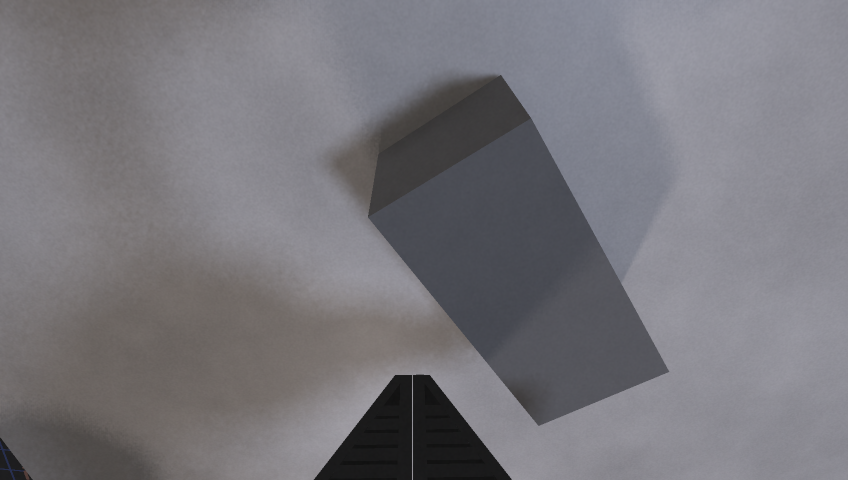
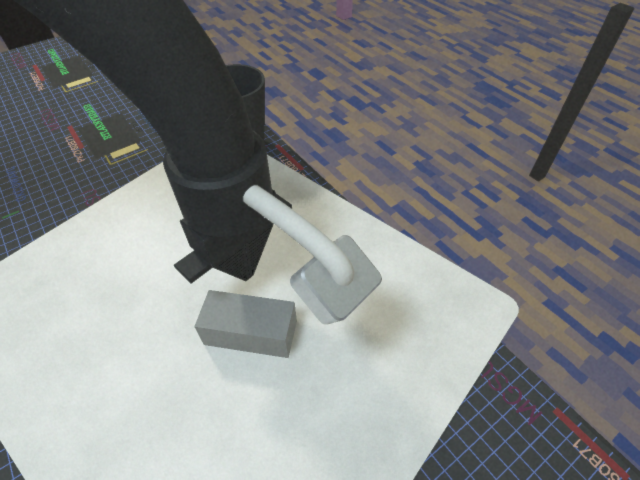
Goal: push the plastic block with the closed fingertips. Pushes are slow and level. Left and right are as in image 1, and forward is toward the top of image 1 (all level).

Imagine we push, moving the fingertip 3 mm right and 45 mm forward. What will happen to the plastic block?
It slides, and turns clockwise by about 15° (seen from above).
